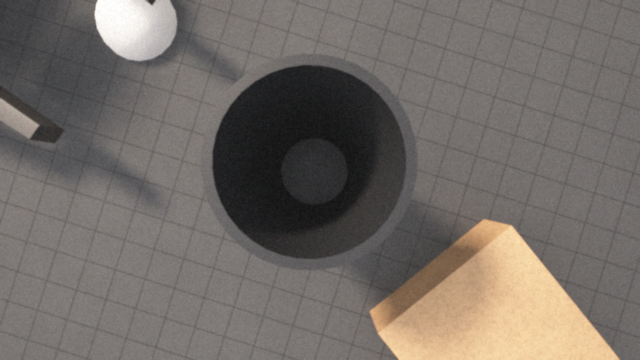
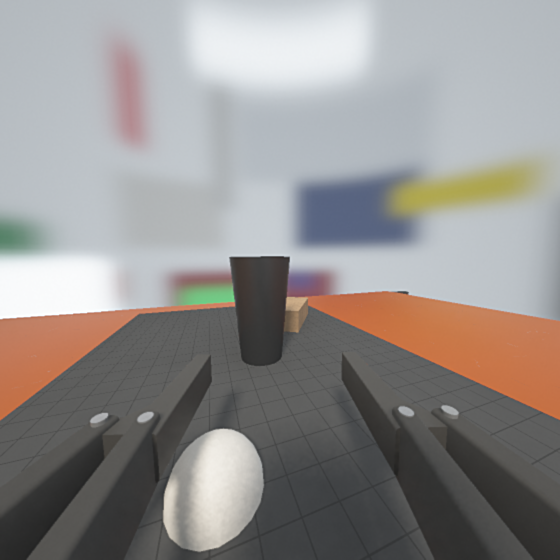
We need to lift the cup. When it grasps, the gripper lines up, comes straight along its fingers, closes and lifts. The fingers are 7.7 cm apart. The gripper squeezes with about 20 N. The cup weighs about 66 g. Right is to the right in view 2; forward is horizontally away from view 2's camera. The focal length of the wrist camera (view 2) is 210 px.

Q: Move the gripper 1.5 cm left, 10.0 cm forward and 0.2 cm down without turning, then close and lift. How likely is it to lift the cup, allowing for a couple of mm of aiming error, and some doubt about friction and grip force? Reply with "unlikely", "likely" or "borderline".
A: borderline

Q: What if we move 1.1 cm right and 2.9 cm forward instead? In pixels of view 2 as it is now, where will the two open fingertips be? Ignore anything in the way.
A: (239, 347) and (344, 346)

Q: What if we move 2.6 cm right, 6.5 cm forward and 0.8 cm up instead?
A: (264, 322) and (350, 321)
